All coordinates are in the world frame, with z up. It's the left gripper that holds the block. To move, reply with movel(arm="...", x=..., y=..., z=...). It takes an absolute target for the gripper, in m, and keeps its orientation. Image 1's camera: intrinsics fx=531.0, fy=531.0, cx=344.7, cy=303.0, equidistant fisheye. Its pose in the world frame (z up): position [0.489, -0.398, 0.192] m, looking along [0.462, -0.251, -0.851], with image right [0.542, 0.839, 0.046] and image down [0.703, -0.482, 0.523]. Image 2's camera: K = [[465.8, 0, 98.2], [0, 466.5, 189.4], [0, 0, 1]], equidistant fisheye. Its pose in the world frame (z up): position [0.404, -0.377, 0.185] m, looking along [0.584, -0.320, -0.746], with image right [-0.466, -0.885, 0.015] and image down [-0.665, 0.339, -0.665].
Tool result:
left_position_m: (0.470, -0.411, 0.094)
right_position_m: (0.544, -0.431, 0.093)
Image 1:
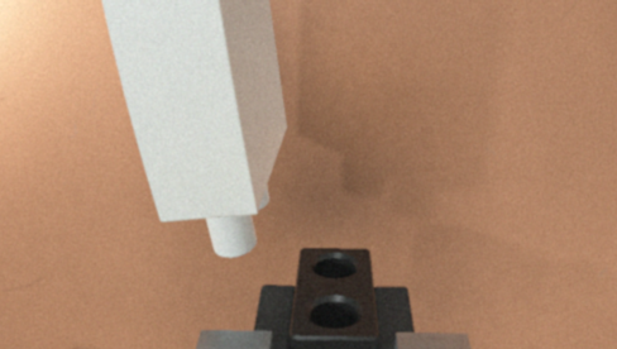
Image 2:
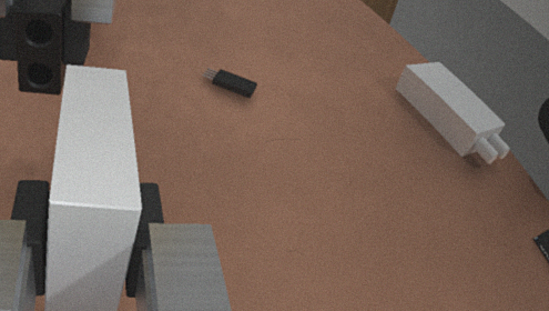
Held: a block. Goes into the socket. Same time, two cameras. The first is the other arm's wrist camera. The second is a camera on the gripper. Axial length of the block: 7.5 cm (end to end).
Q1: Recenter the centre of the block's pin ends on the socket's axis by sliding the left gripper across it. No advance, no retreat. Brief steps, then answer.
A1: Now at (0.470, -0.411, 0.094)
Move by (0.011, 0.015, 0.013)
x: 0.470 + 0.011 = 0.481
y: -0.411 + 0.015 = -0.396
z: 0.094 + 0.013 = 0.107
Answer: movel(arm="left", x=0.481, y=-0.396, z=0.107)
